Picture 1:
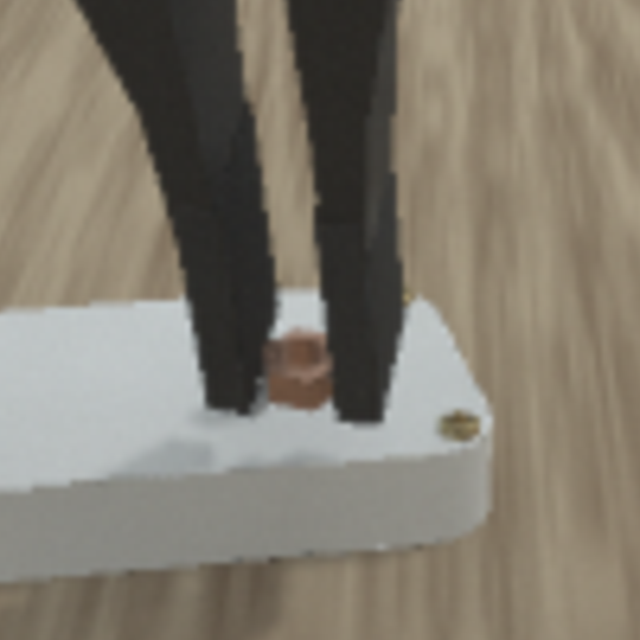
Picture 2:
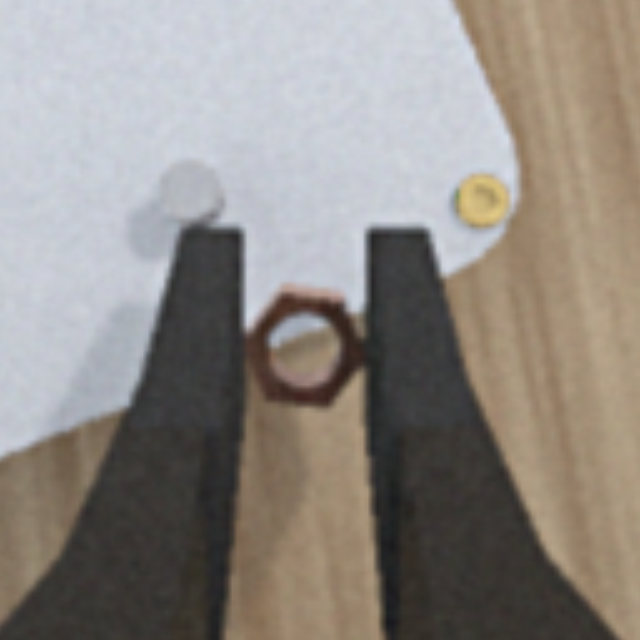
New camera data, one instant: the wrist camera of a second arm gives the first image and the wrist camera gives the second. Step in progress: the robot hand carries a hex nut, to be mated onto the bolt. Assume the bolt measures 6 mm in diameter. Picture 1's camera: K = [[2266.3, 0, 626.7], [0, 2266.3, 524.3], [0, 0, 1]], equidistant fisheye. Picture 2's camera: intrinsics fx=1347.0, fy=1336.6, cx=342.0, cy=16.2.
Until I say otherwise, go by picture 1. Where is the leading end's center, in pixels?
(305, 386)
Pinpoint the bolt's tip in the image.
(246, 341)
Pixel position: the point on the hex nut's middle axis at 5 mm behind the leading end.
(303, 354)
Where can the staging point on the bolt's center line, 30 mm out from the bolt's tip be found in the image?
(245, 125)
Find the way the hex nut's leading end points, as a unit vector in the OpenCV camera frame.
[-0.05, 0.74, 0.67]
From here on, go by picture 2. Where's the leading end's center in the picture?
(304, 338)
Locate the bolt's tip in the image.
(188, 189)
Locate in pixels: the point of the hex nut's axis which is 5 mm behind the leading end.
(304, 350)
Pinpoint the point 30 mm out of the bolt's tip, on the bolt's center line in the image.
(154, 144)
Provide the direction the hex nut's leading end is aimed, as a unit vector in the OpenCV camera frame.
[-0.03, 0.02, 1.00]
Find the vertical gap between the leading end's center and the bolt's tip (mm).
1.2 mm
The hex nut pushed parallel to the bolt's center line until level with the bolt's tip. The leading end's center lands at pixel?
(304, 338)
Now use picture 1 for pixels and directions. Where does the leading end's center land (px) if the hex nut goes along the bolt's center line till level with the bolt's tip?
(305, 394)
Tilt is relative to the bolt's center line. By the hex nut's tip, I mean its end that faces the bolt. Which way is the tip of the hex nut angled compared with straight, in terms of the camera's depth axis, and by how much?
Away from the camera, 12.1°
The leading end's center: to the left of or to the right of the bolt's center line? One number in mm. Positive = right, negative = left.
7.6
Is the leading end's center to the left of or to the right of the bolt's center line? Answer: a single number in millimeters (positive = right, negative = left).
7.6
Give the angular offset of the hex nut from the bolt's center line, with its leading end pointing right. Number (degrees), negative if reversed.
2.9
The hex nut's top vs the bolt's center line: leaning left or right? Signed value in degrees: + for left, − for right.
2.9
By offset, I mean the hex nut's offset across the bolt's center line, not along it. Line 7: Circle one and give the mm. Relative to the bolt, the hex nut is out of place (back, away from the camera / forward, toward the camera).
Forward, toward the camera, 15.7 mm
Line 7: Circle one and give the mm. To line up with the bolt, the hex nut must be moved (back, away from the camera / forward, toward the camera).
Back, away from the camera, 15.7 mm
